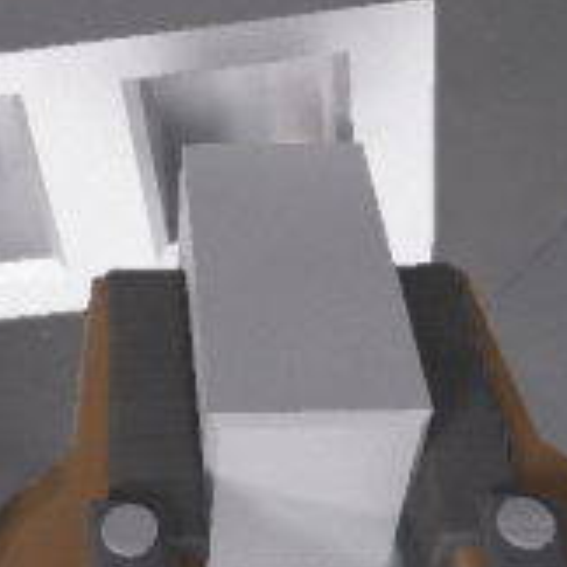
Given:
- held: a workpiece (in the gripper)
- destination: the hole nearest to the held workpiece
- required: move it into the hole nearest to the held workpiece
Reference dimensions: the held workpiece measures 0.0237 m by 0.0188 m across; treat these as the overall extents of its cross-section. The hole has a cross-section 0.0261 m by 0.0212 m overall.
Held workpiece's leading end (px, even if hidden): (263, 220)
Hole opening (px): (245, 166)
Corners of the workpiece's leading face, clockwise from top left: (190, 145), (351, 143), (328, 288), (183, 290)
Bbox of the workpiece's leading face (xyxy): [183, 143, 351, 290]
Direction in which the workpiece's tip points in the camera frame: [-0.02, -0.67, 0.75]
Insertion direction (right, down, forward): [0.00, -0.68, 0.73]
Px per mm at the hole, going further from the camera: 6.4
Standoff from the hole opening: 8.5 mm
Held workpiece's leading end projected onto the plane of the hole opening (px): (256, 169)
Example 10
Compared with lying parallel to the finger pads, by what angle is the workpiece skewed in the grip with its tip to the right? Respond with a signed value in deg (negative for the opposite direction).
0.0
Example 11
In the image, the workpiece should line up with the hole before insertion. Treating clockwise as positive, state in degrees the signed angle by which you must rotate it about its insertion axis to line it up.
-9.1°
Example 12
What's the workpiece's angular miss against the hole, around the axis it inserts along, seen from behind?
9.1 degrees clockwise
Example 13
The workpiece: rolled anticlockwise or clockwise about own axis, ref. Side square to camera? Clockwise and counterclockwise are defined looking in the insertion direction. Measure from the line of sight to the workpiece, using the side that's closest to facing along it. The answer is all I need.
Clockwise
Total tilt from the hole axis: 1.8°
